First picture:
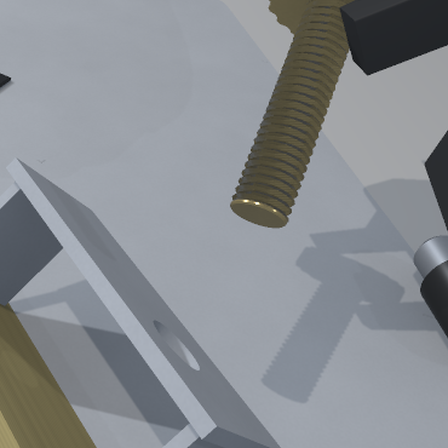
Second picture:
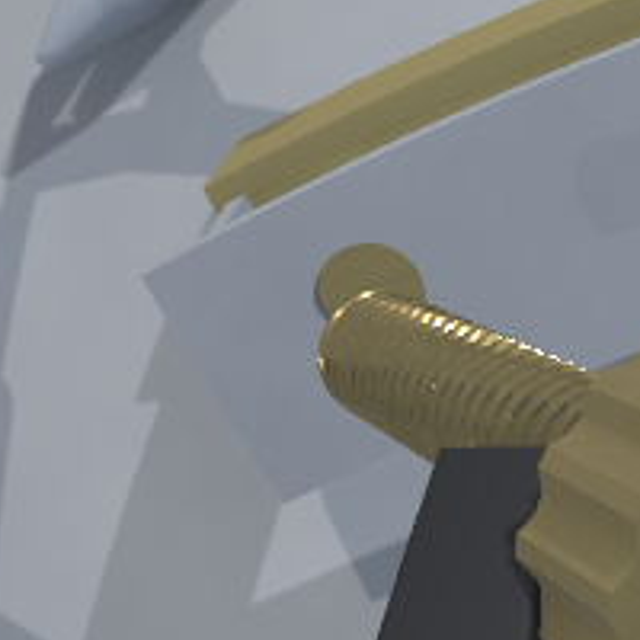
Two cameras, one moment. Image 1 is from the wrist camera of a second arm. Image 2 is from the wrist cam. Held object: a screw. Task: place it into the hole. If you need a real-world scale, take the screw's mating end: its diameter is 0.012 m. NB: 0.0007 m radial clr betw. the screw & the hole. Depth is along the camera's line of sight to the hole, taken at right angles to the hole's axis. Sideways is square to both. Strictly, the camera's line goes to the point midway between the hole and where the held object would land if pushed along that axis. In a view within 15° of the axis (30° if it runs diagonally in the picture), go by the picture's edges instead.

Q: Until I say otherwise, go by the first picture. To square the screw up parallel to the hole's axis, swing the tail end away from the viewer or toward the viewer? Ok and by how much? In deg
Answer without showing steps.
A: 20° toward
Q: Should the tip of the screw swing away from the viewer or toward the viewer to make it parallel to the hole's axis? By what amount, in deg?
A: 20° away
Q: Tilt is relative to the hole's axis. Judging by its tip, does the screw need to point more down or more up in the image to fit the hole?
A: up
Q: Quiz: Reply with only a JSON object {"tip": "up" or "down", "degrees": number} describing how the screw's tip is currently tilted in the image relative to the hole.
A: {"tip": "down", "degrees": 25}
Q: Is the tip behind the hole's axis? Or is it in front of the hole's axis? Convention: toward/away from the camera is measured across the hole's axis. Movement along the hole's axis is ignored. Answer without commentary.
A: in front
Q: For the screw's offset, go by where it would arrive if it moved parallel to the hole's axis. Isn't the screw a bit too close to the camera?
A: Yes
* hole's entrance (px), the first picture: (176, 344)
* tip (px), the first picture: (257, 215)
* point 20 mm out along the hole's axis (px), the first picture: (248, 278)
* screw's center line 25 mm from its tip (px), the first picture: (297, 108)
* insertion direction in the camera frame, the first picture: [-0.69, 0.70, 0.17]
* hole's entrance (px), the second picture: (369, 296)
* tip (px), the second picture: (373, 349)
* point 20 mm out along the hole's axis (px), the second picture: (350, 370)
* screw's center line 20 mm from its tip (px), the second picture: (477, 404)
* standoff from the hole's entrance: 30.2 mm
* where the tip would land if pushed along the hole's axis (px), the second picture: (398, 240)
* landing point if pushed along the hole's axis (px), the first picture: (149, 317)
